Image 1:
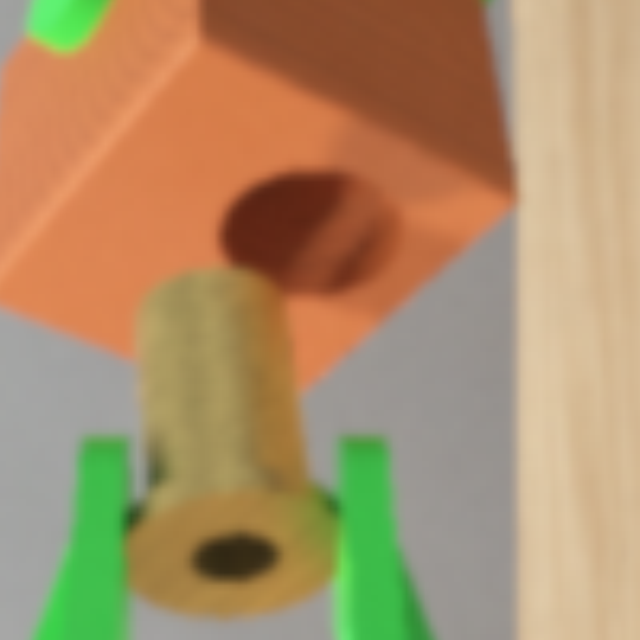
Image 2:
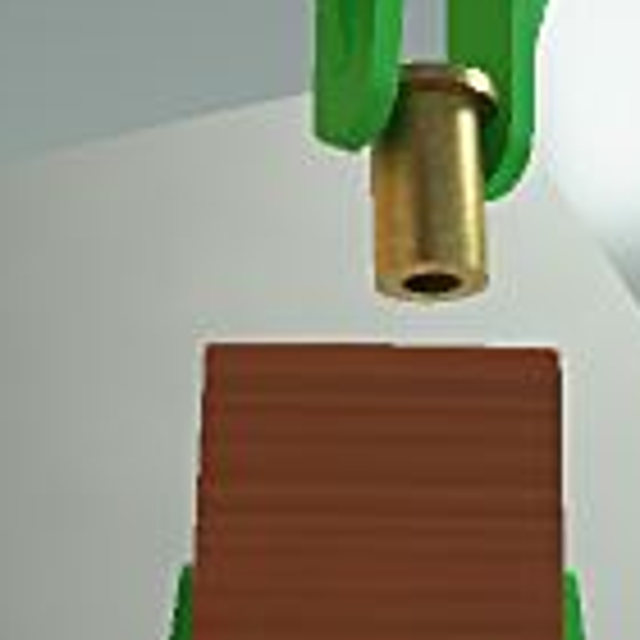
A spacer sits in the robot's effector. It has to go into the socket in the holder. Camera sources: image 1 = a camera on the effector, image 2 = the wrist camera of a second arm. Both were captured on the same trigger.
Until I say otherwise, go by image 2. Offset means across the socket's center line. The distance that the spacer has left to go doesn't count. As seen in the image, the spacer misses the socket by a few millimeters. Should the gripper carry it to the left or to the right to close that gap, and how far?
To the left, 8.6 mm

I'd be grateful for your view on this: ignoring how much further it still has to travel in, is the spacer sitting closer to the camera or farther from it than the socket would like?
farther

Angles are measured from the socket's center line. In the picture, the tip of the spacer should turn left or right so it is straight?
left

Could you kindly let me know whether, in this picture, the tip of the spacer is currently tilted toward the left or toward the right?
The tip is tilted toward the right.

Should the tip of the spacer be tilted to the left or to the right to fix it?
The tip should be tilted to the left.
